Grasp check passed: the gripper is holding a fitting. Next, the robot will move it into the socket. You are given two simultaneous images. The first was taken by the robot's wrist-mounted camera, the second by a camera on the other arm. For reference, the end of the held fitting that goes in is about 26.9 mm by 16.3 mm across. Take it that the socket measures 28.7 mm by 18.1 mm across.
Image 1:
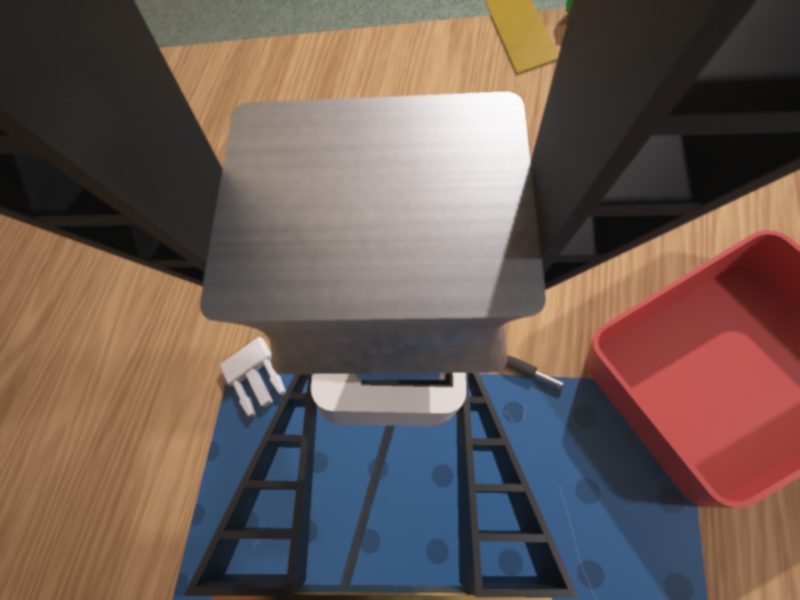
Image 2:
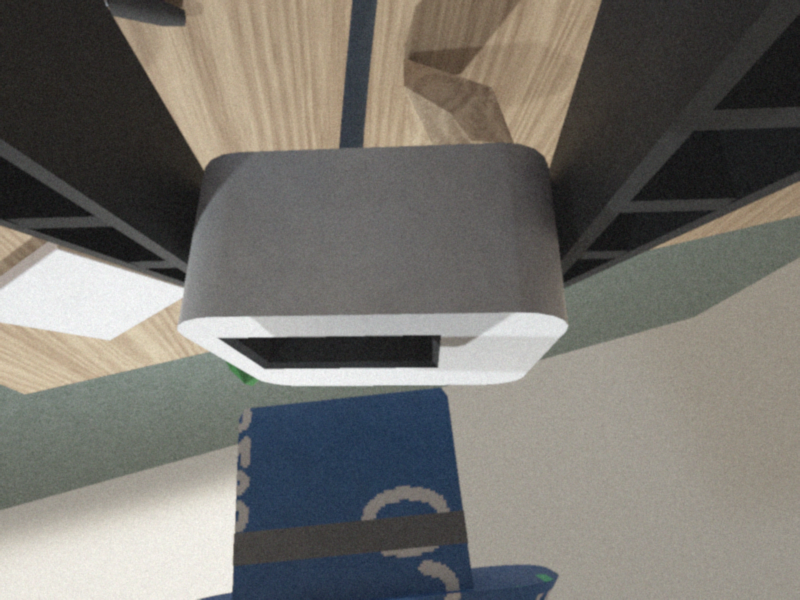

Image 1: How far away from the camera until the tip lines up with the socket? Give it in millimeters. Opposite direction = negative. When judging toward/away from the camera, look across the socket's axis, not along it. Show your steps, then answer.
Image 1: tip at [401, 355], socket at [407, 357]
Image 2: tip at [352, 409], socket at [340, 354]
Let g be the gap along the axis, d the offset away from image 1's camera, and s the offset to the right in image 1
s ≈ -2.1 mm
In image 1 it looks 0.2 mm out along the axis: 0.32 g + 0.95 d + 0.02 s = 0.2
In image 2 it looks 7.8 mm out along the axis: 0.97 g + 0.24 d = 7.8
Solving: g = 8.7 mm, d = -2.7 mm
=> 2.7

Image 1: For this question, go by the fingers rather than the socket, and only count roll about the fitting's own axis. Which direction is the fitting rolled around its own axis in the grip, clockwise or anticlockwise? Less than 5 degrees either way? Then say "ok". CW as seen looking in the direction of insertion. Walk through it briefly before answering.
Across its tip, its midline runs from [361, 355] to [441, 354]
Square in the fingers, that would run from [361, 355] to [441, 355]
So it's rolled about 0°
=> ok

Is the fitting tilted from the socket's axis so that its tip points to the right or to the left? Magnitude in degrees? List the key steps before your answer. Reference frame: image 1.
Tip at [401, 355]
50 mm back along its center line: [390, 295]
If it were straight, that would be at [413, 284]
The difference has a component of 20.2 px to the left
At about 4.51 px/mm, that's 20.2 / 4.51 = 4.5 mm
Its rear end leans asin(4.5 / 50) = 5° that way, so its tip points to the right
=> Right, 5 degrees

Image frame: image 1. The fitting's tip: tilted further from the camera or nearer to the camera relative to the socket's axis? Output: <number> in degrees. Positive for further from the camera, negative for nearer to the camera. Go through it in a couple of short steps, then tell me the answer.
If it were straight, the fitting would be seen about 18° from end-on
It's seen about 15° from end-on
Its rear end leans 18 - 15 = 3° nearer to the camera, so its tip points further from the camera
=> 3

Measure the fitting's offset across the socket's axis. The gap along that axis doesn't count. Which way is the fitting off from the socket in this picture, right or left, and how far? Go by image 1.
Left, 2.1 mm

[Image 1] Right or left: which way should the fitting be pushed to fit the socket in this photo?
It should be pushed to the right.
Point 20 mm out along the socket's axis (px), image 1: [411, 336]
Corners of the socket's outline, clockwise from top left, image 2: [226, 339], [433, 336], [432, 366], [268, 368]
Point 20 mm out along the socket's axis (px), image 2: [333, 492]
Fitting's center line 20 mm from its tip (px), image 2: [360, 565]
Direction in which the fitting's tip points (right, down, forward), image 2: [-0.09, -0.92, 0.39]
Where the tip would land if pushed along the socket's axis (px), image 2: [354, 350]
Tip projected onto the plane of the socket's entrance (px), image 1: [399, 363]
